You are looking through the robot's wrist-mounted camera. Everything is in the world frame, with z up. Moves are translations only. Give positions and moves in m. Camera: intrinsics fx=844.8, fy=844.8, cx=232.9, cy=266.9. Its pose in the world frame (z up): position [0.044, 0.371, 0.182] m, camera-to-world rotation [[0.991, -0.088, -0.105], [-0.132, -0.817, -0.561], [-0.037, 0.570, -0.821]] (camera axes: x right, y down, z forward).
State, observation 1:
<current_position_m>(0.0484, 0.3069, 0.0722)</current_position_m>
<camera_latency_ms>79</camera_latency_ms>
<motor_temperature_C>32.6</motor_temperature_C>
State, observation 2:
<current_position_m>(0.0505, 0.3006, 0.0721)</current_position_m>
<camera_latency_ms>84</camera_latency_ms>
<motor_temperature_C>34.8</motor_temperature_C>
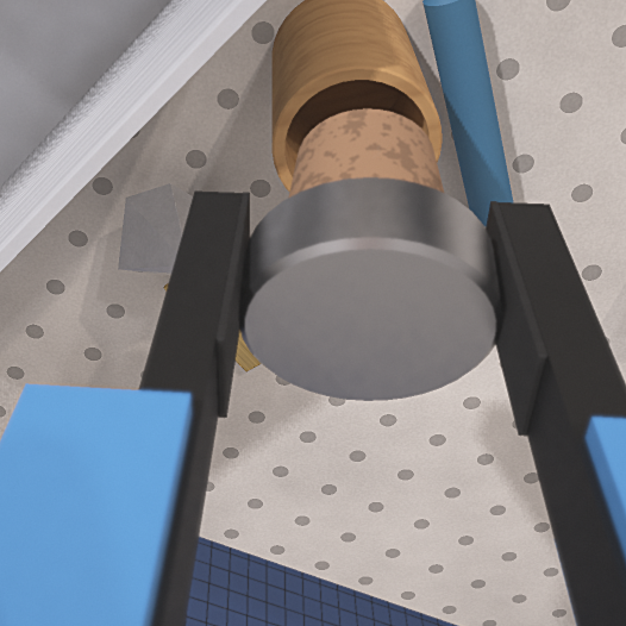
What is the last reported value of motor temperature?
34.8 C

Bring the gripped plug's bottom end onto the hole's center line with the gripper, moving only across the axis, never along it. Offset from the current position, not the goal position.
(-0.0004, -0.0041, 0.0000)

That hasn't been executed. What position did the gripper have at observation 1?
(0.0484, 0.3069, 0.0722)

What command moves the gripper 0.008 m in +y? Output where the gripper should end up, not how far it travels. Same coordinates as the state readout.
(0.0505, 0.3086, 0.0721)
